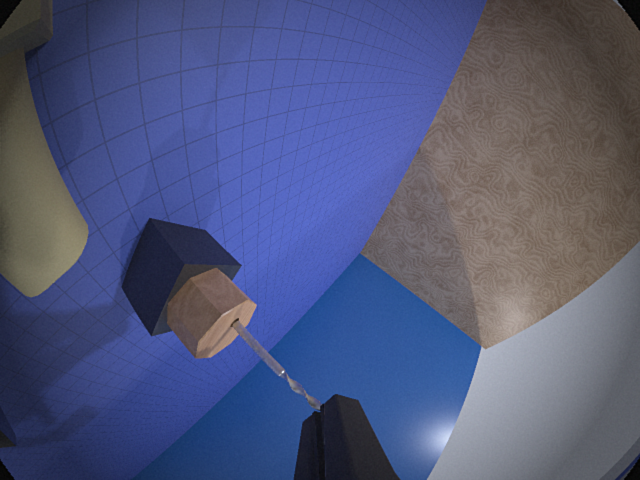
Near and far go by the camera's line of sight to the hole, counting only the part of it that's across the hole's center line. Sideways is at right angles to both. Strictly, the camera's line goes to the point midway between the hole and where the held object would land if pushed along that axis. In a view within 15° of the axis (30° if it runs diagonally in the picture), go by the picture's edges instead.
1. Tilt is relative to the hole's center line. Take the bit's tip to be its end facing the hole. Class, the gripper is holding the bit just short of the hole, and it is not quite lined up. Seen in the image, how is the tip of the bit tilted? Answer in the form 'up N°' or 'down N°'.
up 4.3°
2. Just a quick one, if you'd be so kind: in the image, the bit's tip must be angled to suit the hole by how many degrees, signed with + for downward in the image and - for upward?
+4.3°
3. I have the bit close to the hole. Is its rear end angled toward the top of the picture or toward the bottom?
Bottom
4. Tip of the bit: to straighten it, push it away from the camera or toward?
Toward
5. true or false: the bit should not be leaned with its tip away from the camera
true
